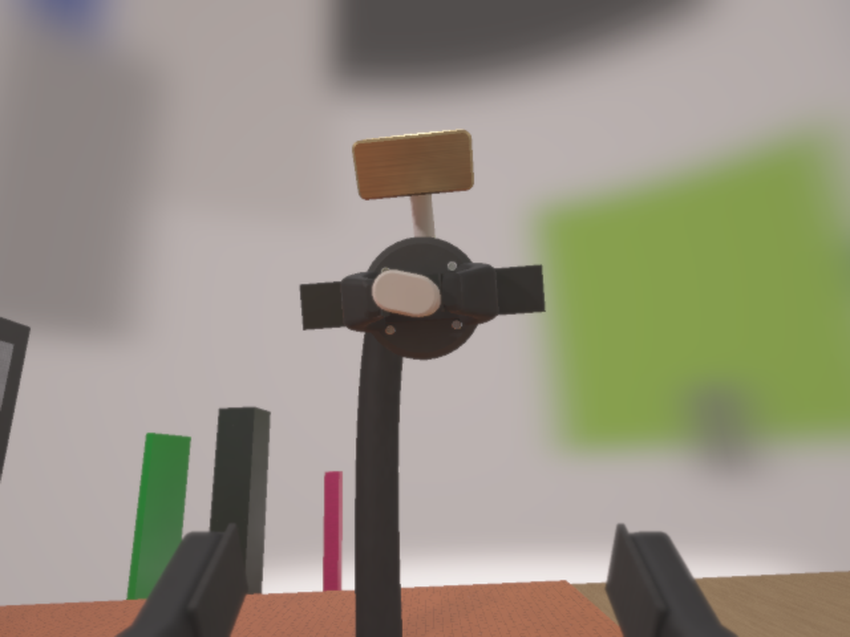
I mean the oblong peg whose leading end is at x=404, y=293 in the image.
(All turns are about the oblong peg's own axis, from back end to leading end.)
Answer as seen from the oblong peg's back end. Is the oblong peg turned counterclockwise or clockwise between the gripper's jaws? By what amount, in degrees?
Counterclockwise, 16.3°
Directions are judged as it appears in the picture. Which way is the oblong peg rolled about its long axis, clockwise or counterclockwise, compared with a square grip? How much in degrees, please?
Clockwise, 16.3°
